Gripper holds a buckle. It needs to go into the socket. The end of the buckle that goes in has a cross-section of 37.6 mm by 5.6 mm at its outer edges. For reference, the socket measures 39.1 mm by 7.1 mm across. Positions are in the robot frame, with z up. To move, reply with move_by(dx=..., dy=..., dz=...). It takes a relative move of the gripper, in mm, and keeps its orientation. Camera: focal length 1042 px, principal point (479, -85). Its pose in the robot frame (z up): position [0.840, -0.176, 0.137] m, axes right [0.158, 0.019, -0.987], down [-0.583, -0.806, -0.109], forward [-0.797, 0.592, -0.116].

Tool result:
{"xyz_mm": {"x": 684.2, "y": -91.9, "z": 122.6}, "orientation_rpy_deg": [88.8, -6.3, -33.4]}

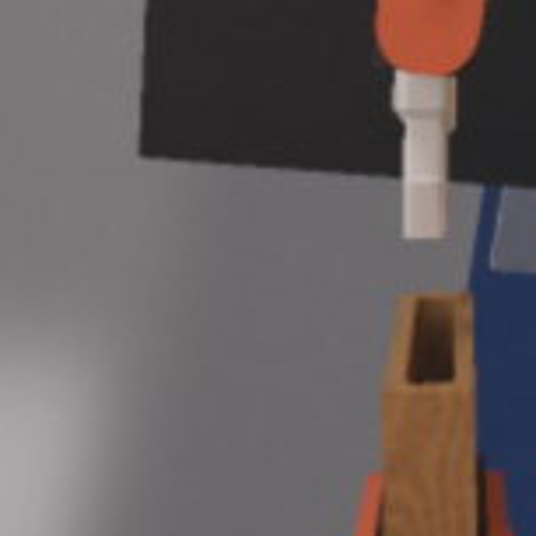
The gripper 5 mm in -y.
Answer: move_by(dx=0.0, dy=-5.0, dz=0.0)
